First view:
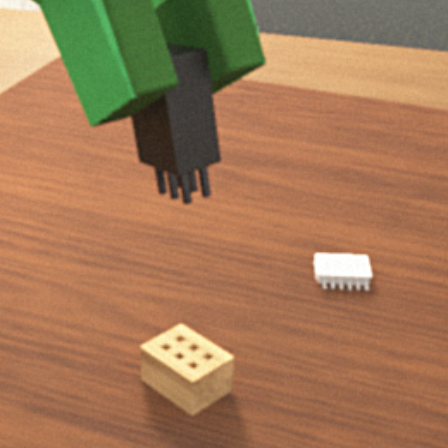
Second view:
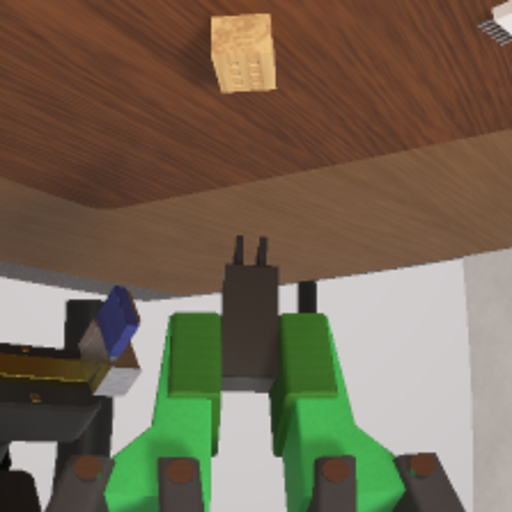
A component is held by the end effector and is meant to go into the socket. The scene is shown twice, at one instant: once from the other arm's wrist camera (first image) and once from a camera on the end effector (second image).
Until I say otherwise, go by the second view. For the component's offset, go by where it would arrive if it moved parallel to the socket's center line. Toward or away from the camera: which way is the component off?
Toward the camera
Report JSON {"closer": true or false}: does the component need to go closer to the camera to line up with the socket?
{"closer": false}
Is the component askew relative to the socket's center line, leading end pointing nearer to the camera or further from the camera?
Further
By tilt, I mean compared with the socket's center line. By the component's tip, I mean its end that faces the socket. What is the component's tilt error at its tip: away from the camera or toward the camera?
The tip is off by 11° away from the camera.
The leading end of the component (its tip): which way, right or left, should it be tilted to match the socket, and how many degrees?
Left, 2°
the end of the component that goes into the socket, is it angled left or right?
right
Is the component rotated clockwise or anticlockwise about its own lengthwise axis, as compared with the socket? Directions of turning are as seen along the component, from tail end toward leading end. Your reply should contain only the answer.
Clockwise
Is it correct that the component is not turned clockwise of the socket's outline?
No
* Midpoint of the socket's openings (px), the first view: [186, 351]
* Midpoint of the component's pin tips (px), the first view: [184, 194]
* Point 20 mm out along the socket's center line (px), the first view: [187, 286]
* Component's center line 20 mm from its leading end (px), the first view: [170, 106]
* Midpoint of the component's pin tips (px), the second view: [249, 247]
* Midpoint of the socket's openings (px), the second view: [245, 73]
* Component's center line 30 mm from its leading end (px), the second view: [246, 378]
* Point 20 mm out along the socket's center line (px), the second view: [247, 148]
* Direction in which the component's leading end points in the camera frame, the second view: [0.05, -0.86, 0.50]
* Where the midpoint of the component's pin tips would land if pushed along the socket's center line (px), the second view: [244, 71]
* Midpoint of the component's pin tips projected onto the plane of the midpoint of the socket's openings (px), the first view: [183, 349]
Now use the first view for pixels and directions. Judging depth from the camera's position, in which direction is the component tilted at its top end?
Away from the camera's position
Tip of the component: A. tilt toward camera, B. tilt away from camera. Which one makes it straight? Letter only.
B
